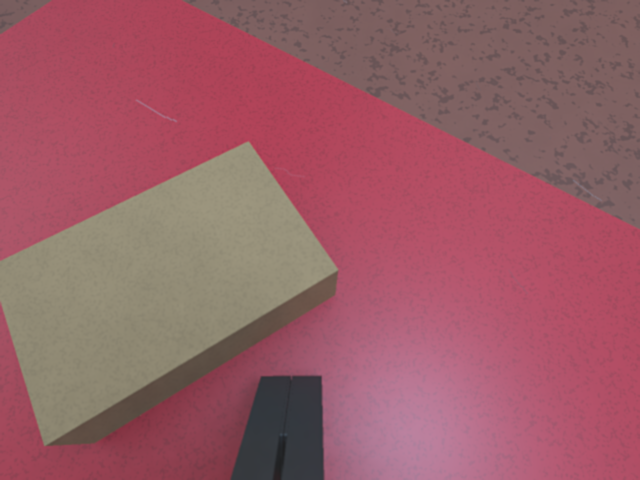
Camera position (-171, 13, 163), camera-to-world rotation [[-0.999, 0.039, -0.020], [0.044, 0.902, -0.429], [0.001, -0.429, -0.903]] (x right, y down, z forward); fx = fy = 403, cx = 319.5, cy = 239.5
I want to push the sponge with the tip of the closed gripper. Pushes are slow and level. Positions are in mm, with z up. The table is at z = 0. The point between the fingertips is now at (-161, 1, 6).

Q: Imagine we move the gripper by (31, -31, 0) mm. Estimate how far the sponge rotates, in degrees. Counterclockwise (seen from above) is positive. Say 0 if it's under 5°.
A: 0

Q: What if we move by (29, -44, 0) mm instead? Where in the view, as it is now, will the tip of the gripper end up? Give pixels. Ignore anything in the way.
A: (220, 283)

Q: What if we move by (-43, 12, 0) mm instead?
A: (412, 424)
